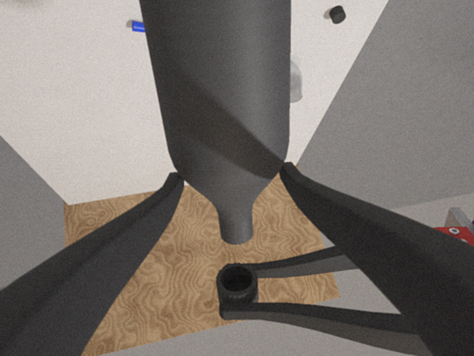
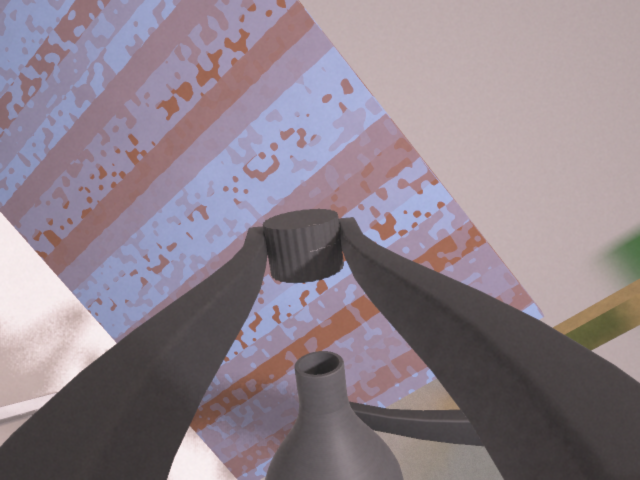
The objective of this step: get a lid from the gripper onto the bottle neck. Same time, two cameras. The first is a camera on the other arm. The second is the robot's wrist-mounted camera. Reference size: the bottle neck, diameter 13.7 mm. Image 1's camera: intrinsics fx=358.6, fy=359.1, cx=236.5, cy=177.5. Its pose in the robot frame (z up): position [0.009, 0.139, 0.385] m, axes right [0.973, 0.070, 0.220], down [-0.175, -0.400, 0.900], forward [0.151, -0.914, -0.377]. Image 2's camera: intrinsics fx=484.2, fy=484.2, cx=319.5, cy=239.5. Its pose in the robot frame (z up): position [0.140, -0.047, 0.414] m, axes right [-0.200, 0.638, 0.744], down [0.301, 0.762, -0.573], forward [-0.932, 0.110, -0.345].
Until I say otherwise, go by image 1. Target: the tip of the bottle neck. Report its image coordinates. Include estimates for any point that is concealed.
[236, 233]

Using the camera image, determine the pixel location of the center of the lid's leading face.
[236, 278]

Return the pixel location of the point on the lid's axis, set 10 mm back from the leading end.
[238, 292]

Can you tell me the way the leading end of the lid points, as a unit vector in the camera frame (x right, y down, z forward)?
[-0.07, -0.83, -0.56]

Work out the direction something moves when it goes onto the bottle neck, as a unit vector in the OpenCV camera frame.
[-0.07, -0.84, -0.54]

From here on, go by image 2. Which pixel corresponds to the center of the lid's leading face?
[307, 269]

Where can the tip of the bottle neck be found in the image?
[318, 363]

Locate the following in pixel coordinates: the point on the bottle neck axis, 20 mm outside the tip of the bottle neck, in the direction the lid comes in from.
[310, 296]

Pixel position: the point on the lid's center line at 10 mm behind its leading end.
[302, 232]

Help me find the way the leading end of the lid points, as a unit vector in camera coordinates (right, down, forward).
[0.13, 0.95, 0.29]

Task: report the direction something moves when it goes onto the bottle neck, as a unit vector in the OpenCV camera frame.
[0.10, 0.95, 0.29]

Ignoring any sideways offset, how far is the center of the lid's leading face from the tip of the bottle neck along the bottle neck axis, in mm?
26.9 mm

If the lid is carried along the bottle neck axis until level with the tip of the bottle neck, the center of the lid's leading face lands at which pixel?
[318, 359]

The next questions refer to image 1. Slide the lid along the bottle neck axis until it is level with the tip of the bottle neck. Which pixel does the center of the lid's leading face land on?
[232, 233]

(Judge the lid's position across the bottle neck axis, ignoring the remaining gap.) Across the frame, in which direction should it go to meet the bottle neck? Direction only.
right

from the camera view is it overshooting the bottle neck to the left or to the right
to the left

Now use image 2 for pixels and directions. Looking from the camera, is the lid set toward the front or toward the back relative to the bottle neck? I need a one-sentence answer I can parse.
It is set toward the back.

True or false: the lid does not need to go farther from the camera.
True
